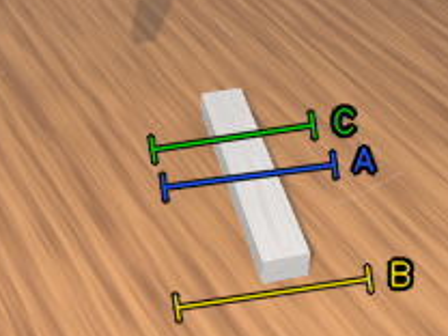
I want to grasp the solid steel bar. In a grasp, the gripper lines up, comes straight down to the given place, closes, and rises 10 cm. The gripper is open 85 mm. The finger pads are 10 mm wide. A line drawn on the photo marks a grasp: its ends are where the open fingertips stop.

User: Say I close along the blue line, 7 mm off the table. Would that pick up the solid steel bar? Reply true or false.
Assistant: true
